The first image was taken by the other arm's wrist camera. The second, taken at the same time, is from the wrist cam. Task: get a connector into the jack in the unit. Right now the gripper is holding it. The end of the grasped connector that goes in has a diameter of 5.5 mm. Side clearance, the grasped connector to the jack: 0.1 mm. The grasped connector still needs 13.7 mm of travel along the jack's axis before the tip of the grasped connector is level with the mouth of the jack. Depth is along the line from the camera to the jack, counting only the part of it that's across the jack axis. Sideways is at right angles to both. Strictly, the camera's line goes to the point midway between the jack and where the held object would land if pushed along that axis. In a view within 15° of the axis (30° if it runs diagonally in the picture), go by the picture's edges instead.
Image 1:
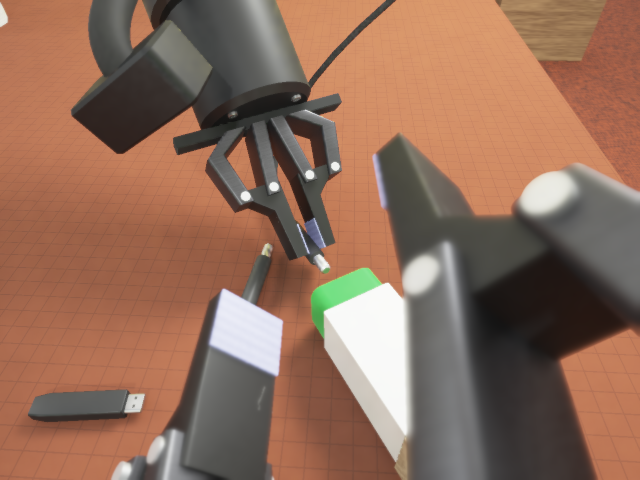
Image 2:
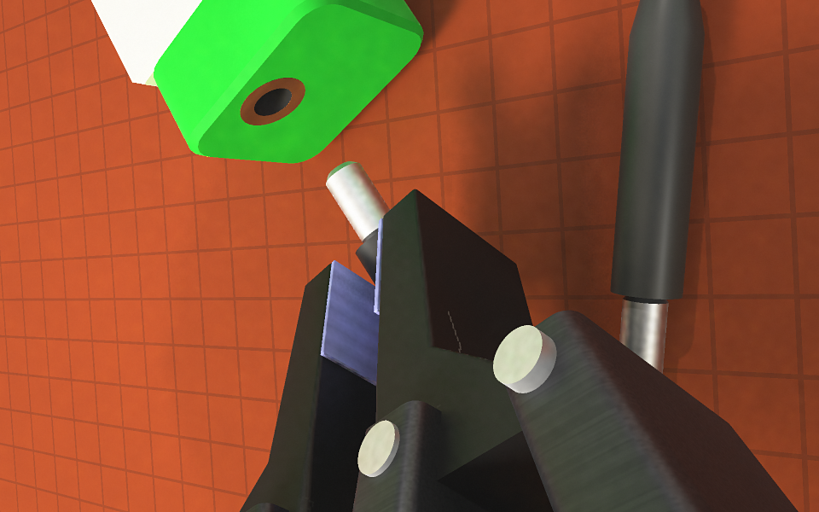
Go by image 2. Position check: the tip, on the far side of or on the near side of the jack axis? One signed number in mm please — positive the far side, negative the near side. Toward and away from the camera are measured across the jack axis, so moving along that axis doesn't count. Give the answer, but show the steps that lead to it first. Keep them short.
Image 2: tip at x=340, y=169, jack at x=273, y=102
Image 1: tip at x=326, y=270, jack at x=344, y=284
Let g be the gap along the axis, d the offset away from image 2's camera, and s the offset to the right in image 2
s ≈ 3.4 mm
In image 2 it looks 12.0 mm out along the axis: 0.85 g + 0.52 d - 0.01 s = 12.0
In image 1 it looks 11.1 mm out along the axis: 0.85 g - 0.52 d - 0.08 s = 11.1
Solving: g = 13.8 mm, d = 0.6 mm
Answer: 0.6
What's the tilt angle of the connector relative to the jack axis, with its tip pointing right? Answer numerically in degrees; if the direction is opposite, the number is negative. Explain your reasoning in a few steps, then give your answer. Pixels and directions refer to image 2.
Tip at x=340, y=169
10 mm back along its center line: x=379, y=230
If it were straight, that would be at x=375, y=229
The difference has a component of 3.5 px right
At about 7.52 px/mm, that's 3.5 / 7.52 = 0.5 mm
Its back end leans asin(0.5 / 10) = 3° that way, so its tip points left
Answer: -3
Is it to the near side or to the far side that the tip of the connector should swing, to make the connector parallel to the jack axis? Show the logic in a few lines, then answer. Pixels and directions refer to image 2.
If it were straight, the connector would be seen about 65° from end-on
It's seen about 73° from end-on
Its back end leans 73 - 65 = 8° to the far side, so its tip points to the near side
Answer: far side
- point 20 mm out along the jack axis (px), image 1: x=324, y=257
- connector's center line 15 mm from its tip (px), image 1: x=313, y=253
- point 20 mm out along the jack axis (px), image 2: x=338, y=218
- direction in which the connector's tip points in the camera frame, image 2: [-0.54, -0.83, 0.14]
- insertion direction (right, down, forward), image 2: [-0.49, -0.83, 0.28]
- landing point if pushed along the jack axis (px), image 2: x=295, y=92
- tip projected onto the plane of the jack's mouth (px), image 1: x=340, y=289
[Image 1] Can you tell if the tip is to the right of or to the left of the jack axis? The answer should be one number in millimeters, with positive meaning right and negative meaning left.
-3.2
